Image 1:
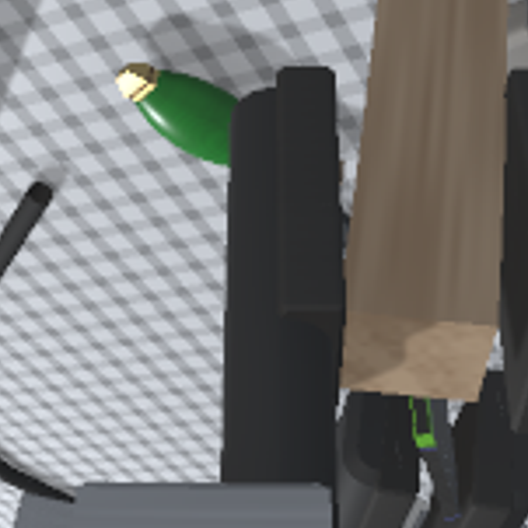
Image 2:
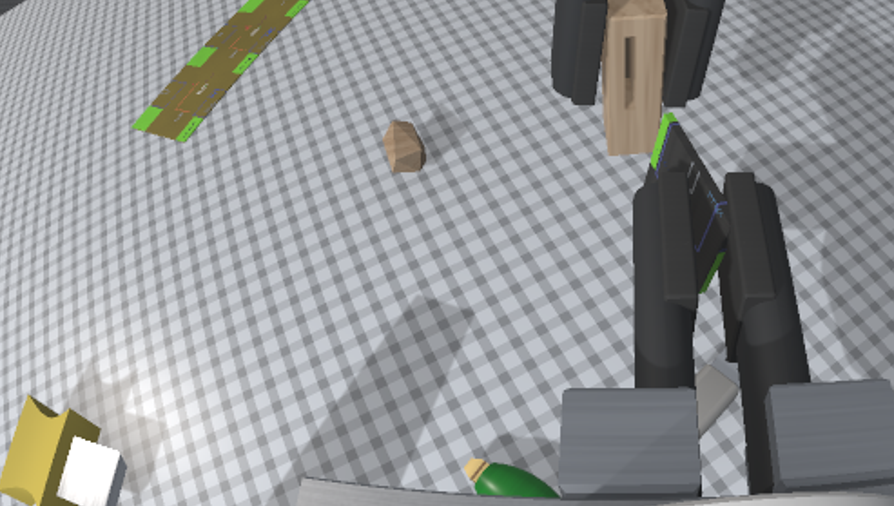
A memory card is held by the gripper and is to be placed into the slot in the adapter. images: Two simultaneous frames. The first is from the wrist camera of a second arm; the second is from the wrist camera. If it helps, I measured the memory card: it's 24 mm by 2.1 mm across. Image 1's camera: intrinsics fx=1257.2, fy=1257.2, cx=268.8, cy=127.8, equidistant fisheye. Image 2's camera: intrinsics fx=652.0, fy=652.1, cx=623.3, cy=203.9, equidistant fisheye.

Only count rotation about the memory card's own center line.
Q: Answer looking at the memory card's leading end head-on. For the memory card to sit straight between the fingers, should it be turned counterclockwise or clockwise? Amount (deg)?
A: 11° clockwise

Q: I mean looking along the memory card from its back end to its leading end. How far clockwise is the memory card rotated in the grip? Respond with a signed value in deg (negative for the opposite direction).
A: 11

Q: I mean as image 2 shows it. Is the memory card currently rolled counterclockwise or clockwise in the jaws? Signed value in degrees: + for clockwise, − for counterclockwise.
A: 11
